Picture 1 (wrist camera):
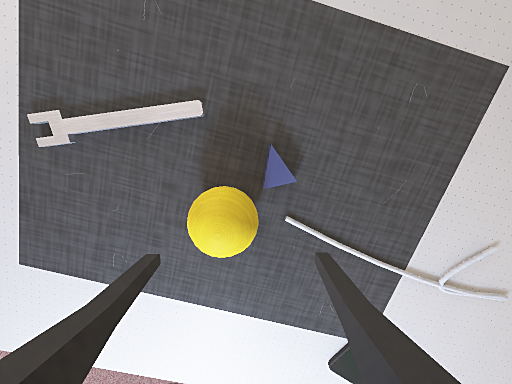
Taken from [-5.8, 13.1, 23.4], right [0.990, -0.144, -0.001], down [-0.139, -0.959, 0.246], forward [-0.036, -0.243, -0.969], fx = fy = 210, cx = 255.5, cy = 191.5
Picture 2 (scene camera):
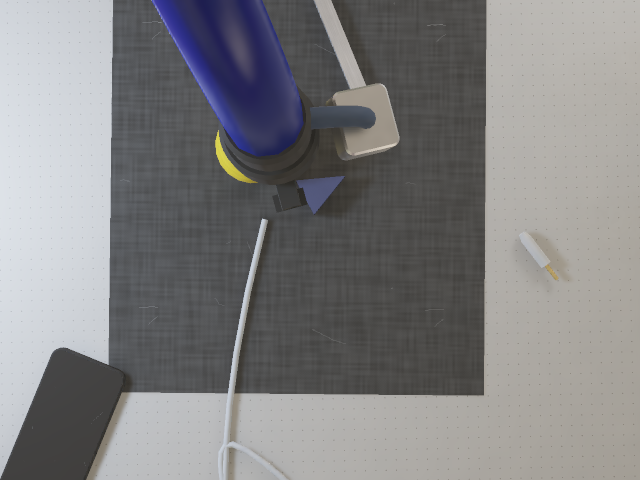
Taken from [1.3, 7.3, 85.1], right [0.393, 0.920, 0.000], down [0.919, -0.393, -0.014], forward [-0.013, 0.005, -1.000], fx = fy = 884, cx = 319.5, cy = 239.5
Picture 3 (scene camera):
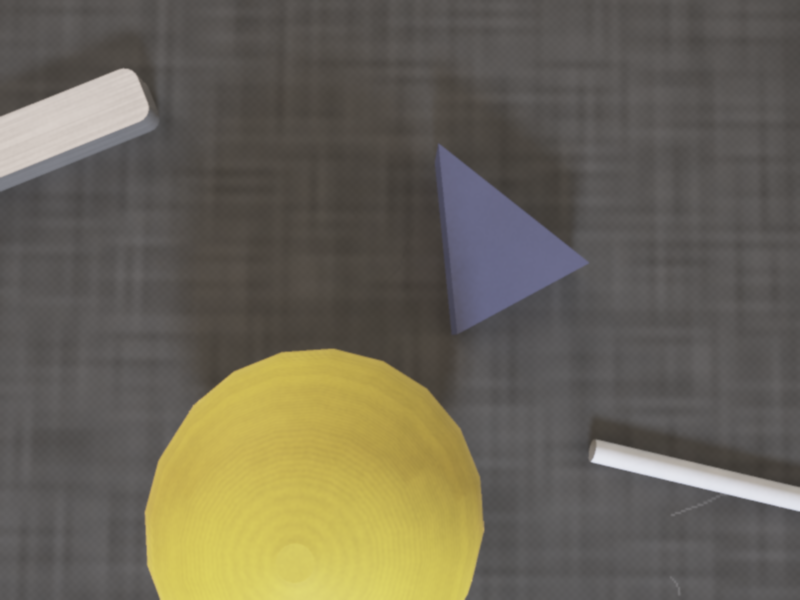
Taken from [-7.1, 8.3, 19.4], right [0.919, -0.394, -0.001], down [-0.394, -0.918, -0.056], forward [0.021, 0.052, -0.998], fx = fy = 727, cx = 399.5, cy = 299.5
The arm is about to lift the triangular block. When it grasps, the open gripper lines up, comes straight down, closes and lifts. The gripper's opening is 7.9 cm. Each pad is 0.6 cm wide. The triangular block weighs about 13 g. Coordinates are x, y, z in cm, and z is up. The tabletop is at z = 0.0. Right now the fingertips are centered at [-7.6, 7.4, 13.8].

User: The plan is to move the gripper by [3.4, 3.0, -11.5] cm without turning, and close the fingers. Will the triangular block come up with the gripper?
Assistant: No

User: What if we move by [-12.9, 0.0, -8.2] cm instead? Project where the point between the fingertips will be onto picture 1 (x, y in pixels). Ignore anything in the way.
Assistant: [105, 226]

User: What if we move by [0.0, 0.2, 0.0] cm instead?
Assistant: [236, 254]

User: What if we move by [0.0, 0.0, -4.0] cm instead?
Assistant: [242, 225]
